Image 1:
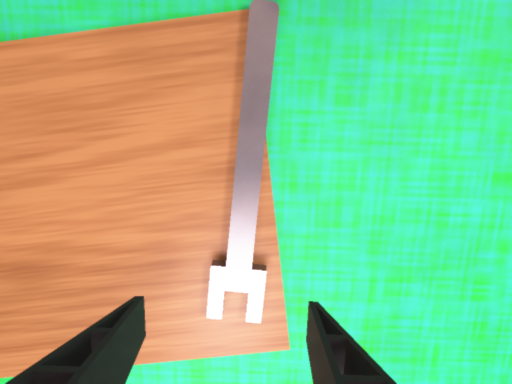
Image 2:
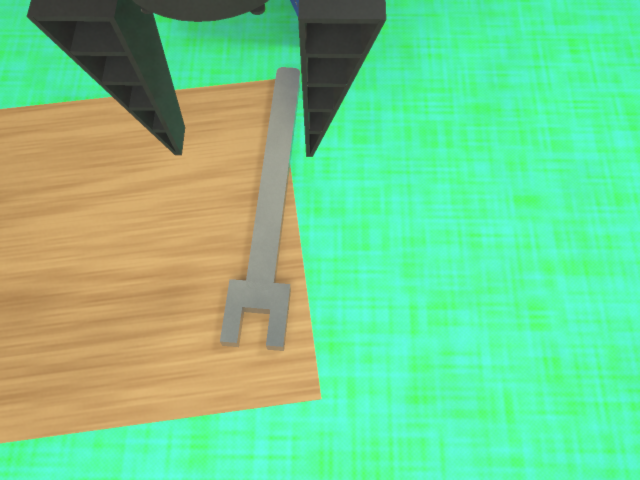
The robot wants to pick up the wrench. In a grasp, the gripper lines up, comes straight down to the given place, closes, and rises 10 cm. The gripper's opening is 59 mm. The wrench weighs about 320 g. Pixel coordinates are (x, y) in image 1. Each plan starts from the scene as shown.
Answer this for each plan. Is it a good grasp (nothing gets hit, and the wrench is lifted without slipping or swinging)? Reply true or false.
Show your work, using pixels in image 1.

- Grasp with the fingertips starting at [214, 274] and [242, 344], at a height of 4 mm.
Way in: a finger hits the wrench at [209, 279].
Answer: false

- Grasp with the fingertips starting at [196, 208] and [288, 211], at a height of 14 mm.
Way in: clear.
Between the pads: nothing. They close 4 mm short of it.
Answer: false

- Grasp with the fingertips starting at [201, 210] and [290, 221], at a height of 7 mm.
Way in: clear.
The fingers overlap it by 3 mm from their tips.
Width at the pads: 17 mm
Once gripped, the pads press on it head-on.
Weight: about 320 g
Center of mass: [246, 189], 17 mm horizontally from the middle of where it's gripped
The pads can hold that.
Answer: true

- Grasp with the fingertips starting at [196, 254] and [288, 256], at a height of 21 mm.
Way in: clear.
Between the pads: nothing. They close 11 mm short of it.
Answer: false

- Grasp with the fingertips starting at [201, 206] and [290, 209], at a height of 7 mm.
Way in: clear.
The fingers overlap it by 3 mm from their tips.
Width at the pads: 17 mm
Once gripped, the pads press on it head-on.
Weight: about 320 g
Center of mass: [246, 189], 12 mm horizontally from the middle of where it's gripped
The pads can hold that.
Answer: true

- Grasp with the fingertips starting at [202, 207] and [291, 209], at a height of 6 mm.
Way in: clear.
The fingers overlap it by 4 mm from their tips.
Width at the pads: 17 mm
Once gripped, the pads press on it head-on.
Weight: about 320 g
Center of mass: [246, 189], 13 mm horizontally from the middle of where it's gripped
The pads can hold that.
Answer: true

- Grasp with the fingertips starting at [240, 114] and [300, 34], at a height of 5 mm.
Way in: a finger hits the wrench at [248, 124].
Answer: false
